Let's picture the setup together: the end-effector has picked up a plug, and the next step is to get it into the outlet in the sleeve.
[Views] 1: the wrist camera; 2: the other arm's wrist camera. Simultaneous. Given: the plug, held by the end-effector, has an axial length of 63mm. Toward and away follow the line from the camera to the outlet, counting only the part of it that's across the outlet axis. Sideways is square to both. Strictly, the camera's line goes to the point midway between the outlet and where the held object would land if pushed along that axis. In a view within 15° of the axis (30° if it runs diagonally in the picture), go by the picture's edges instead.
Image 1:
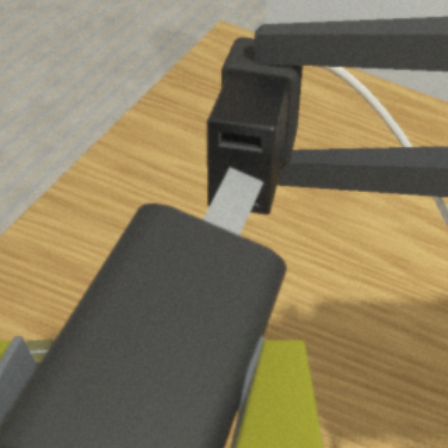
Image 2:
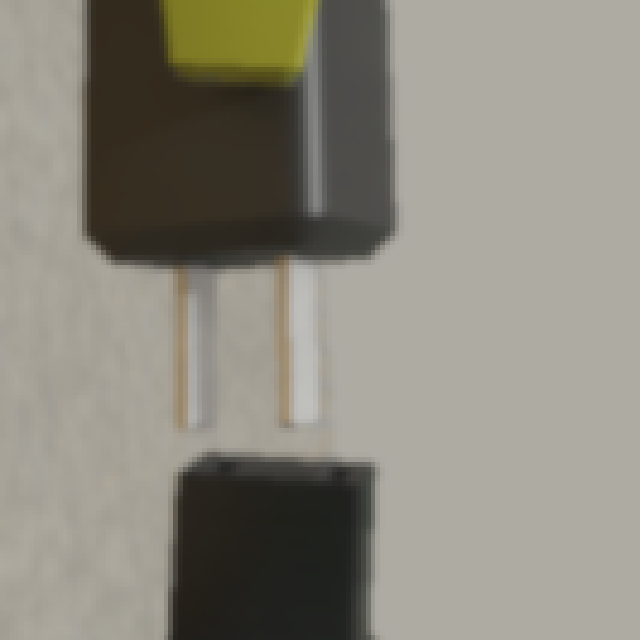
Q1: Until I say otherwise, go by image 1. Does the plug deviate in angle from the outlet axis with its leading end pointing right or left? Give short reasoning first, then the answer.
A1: Leading end at (236, 199)
30 mm back along its center line: (175, 327)
If it were straight, that would be at (198, 318)
The difference has a component of 19.8 px left
At about 6.84 px/mm, that's 19.8 / 6.84 = 2.9 mm
Its rear end leans asin(2.9 / 30) = 6° that way, so its leading end points right
Answer: right

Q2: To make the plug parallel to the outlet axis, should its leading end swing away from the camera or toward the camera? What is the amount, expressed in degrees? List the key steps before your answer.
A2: Leading end at (236, 199)
30 mm back along its center line: (175, 327)
If it were straight, that would be at (198, 318)
The difference has a component of 16.0 px away from the camera
At about 4.45 px/mm, that's 16.0 / 4.45 = 3.6 mm
Its rear end leans asin(3.6 / 30) = 7° that way, so its leading end points toward the camera
Answer: away, 7°

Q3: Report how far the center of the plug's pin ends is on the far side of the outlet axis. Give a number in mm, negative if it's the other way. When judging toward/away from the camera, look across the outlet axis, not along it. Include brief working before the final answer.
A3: Image 1: leading end at (236, 199), outlet at (239, 170)
Image 2: leading end at (247, 428), outlet at (279, 467)
Let g be the gap along the axis, d the offset away from image 1's camera, and s the offset to the right in image 1
s ≈ 1.0 mm
In image 1 it looks 5.3 mm out along the axis: 0.59 g + 0.81 d - 0.01 s = 5.3
In image 2 it looks 4.1 mm out along the axis: 0.98 g + 0.08 d - 0.17 s = 4.1
Solving: g = 4.1 mm, d = 3.6 mm
Answer: 3.6

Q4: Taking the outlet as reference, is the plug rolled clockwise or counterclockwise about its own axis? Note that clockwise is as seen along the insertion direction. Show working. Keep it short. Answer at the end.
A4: Across its leading end, its midline runs from (220, 192) to (252, 206)
Matched to the outlet, that would run from (219, 195) to (252, 202)
So it's rolled about 17° clockwise
Answer: clockwise

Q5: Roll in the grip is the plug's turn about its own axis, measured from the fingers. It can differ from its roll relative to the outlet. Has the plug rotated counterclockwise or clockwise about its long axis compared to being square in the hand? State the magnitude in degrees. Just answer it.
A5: clockwise, 26°
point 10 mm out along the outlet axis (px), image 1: (229, 202)
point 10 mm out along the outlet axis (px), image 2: (283, 375)
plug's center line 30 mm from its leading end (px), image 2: (242, 158)
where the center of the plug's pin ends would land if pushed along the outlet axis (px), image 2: (245, 465)
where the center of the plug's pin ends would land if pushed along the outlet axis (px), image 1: (240, 186)

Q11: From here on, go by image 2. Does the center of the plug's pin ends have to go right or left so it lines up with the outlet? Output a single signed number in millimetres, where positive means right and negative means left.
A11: 3.7
